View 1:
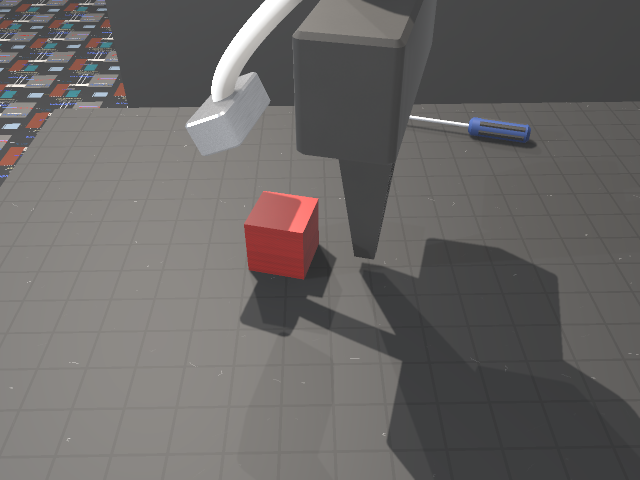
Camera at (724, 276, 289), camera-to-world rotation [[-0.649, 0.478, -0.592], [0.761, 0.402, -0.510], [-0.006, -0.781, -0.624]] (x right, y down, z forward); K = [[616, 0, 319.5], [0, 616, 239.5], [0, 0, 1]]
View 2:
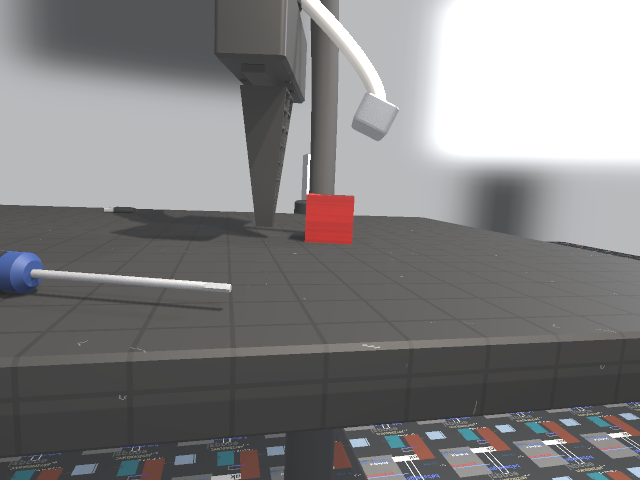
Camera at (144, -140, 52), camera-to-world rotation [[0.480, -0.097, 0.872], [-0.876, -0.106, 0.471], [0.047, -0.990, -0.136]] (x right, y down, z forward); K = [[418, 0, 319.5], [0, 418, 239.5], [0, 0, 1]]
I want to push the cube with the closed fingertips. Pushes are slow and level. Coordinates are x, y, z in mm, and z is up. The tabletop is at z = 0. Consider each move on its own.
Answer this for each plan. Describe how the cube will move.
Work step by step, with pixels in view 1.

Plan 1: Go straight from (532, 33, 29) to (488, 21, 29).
Center of mass: (283, 234)
Path: (229, 260) to (263, 222)
Looking along the push, its line passes 14 mm left of the center of mass.
Pushing on the left turns it clockwise.
Answer: It slides, and turns clockwise by about 25° (seen from above).

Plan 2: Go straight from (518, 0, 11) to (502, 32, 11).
Center of mass: (283, 234)
Path: (214, 251) to (262, 258)
Looking along the push, its line passes 18 mm right of the center of mass.
Pushing on the right turns it counterclockwise.
Answer: It slides, and turns counterclockwise by about 20° (seen from above).

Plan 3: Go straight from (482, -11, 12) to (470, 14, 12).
Center of mass: (283, 234)
Path: (240, 220) to (275, 226)
Looking along the push, its line passes 18 mm left of the center of mass.
Pushing on the left turns it clockwise.
Answer: It slides, and turns clockwise by about 20° (seen from above).

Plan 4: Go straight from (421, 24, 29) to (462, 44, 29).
Center of mass: (283, 234)
Path: (328, 183) to (312, 218)
Looking along the push, its line passes 18 mm left of the center of mass.
Pushing on the left turns it clockwise.
Answer: It slides, and turns clockwise by about 15° (seen from above).
